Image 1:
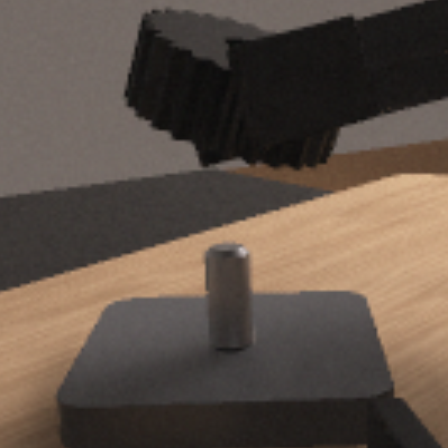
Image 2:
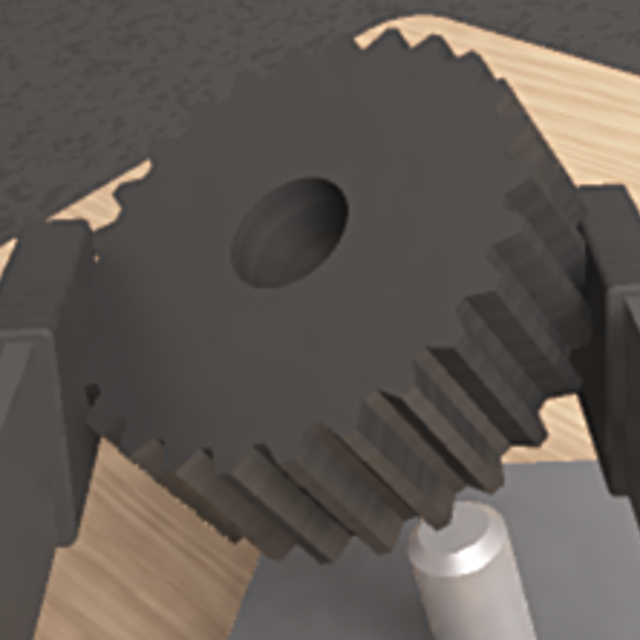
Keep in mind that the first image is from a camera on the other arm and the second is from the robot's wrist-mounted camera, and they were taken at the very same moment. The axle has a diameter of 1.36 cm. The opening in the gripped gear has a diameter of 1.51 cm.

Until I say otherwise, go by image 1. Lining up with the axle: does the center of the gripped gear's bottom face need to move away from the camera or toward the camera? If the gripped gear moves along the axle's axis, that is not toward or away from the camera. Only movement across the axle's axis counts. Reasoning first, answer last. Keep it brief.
Image 1: leading end at [229, 123], axle at [226, 246]
Image 2: leading end at [378, 331], axle at [453, 527]
Let g be the gap along the axis, d the offset away from image 1's camera, and s the offset to the right in image 1
s ≈ 2.6 mm
In image 1 it looks 34.4 mm out along the axis: 0.98 g + 0.22 d = 34.4
In image 2 it looks -2.1 mm across the axis (right is positive): 0.94 d - 0.33 s = -2.1
Solving: g = 35.4 mm, d = -1.3 mm
Answer: away
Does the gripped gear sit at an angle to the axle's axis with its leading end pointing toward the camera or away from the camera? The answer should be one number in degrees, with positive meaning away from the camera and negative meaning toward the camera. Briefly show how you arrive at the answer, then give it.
If it were straight, the gripped gear would be seen about 84° from end-on
It's seen about 73° from end-on
Its top leans 84 - 73 = 11° toward the camera, so its leading end points away from the camera
Answer: 11
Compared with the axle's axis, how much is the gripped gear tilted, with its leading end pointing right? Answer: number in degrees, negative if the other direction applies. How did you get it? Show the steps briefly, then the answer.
Leading end at [229, 123]
10 mm back along its center line: [238, 89]
If it were straight, that would be at [227, 87]
The difference has a component of 11.5 px right
At about 3.62 px/mm, that's 11.5 / 3.62 = 3.2 mm
Its top leans asin(3.2 / 10) = 19° that way, so its leading end points left
Answer: -19
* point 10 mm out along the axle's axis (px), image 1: [224, 212]
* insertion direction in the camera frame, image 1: [0.04, 0.94, 0.33]
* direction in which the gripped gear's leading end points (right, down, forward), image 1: [-0.29, 0.83, 0.48]
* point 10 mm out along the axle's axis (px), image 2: [437, 471]
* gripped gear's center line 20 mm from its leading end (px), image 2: [297, 240]
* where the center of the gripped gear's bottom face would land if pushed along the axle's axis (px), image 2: [441, 542]
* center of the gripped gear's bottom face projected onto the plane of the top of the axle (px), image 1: [235, 247]
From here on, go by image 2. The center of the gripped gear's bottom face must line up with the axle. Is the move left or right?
right
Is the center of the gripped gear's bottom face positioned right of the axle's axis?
no
